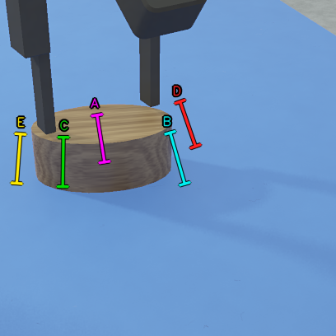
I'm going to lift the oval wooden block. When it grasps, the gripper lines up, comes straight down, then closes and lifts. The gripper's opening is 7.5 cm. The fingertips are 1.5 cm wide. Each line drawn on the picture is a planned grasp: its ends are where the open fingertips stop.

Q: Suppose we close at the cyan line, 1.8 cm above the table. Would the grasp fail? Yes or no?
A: Yes
